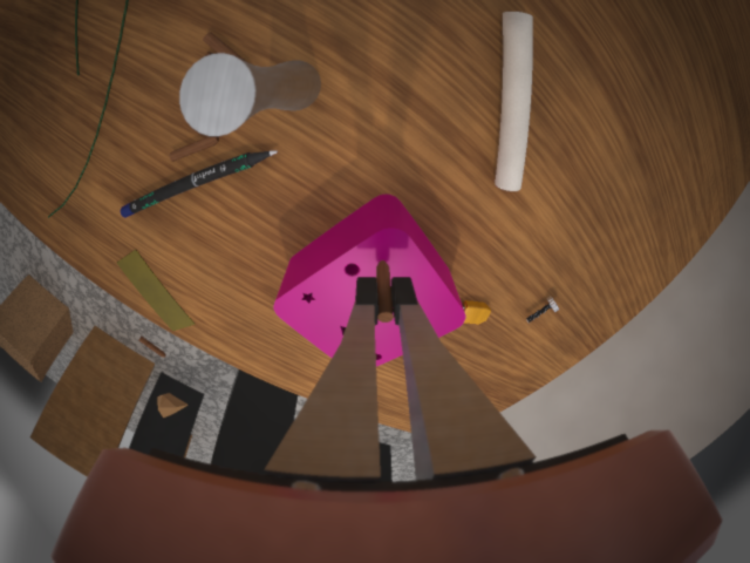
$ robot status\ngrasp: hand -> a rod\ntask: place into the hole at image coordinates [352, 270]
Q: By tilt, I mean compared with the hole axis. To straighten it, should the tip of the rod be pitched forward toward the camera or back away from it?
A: The tip should be pitched back away from the camera.
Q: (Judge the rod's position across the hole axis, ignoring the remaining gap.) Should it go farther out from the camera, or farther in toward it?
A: Farther out from the camera, 4 mm.
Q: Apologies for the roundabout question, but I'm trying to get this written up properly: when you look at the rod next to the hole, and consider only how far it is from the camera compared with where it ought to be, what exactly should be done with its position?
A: Move it farther from the camera
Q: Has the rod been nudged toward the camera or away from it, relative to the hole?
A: Toward it
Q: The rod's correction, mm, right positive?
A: -15 mm
